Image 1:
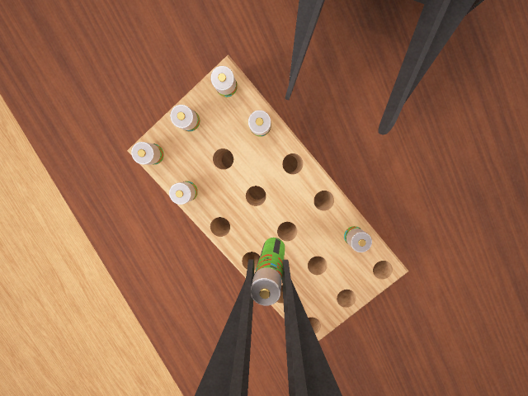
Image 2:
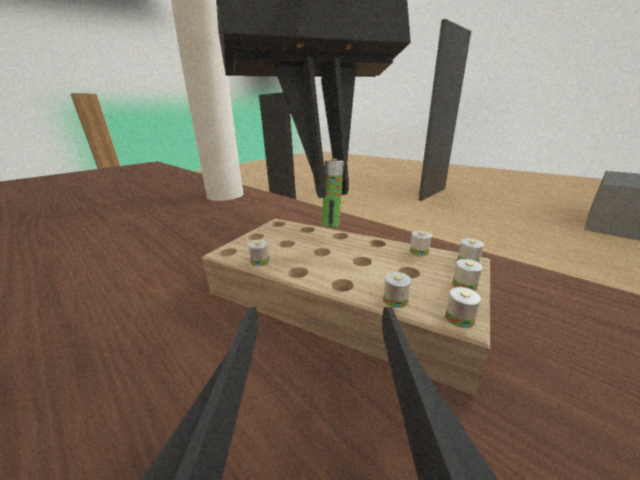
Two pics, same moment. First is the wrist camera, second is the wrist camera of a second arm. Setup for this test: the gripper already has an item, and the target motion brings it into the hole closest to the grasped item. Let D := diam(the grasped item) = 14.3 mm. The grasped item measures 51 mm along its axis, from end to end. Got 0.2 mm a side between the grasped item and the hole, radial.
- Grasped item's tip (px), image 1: (274, 247)
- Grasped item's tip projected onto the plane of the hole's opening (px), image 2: (330, 247)
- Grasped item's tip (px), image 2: (330, 225)
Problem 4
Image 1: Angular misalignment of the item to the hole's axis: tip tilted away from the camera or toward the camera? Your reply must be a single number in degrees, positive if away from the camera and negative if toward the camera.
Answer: -4.4
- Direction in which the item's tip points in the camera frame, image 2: [-0.04, 0.95, 0.31]
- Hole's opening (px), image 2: (321, 252)
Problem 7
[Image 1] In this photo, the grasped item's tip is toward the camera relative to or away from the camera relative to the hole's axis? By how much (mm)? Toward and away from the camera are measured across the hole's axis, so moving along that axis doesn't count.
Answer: Away, 3.5 mm
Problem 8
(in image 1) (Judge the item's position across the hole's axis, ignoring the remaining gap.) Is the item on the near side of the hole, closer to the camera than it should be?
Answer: No
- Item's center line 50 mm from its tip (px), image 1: (265, 292)
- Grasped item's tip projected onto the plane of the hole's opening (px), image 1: (273, 238)
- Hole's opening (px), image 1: (287, 231)
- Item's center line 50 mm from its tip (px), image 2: (333, 160)
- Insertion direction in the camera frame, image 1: [0.00, -0.14, 0.99]
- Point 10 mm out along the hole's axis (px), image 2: (321, 240)
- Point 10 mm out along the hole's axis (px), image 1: (288, 235)
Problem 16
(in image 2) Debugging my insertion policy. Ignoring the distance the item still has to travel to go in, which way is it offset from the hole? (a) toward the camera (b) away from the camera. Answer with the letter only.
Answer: b
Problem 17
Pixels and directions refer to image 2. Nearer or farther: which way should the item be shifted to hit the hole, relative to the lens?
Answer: Nearer
